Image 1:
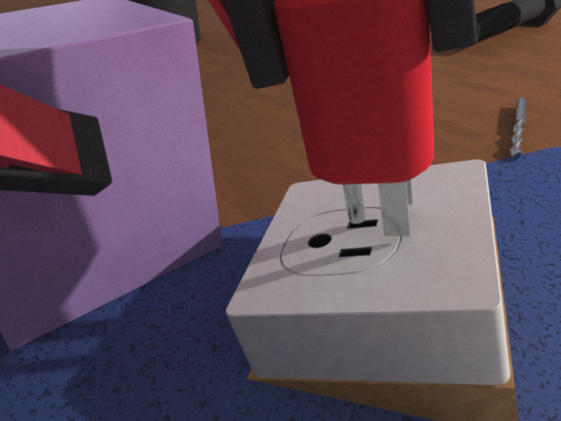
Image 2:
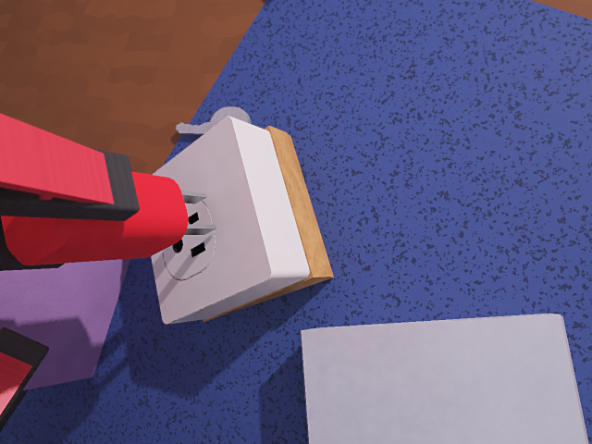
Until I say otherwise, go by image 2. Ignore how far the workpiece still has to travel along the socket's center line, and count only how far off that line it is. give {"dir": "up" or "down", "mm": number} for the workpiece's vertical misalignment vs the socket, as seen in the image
{"dir": "up", "mm": 8.1}

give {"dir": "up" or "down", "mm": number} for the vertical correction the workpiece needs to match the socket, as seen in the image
{"dir": "down", "mm": 8.1}

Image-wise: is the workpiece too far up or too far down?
Too far up

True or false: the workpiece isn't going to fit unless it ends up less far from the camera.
False

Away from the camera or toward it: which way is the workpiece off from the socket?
toward

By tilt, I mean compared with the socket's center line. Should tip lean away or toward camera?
toward

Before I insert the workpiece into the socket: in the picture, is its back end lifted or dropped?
Dropped

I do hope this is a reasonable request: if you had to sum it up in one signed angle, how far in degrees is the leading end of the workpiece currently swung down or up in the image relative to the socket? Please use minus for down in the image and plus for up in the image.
+3°

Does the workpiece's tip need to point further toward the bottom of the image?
Yes
